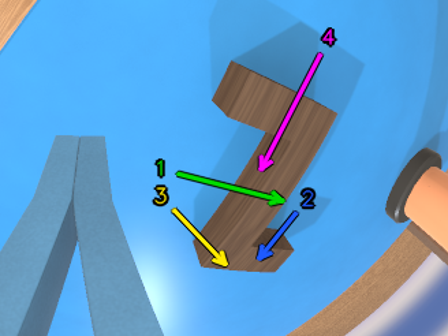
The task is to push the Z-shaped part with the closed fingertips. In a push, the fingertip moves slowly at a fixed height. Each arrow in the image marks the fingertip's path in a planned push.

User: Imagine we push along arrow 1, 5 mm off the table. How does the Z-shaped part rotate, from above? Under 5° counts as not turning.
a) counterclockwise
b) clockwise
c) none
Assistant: a
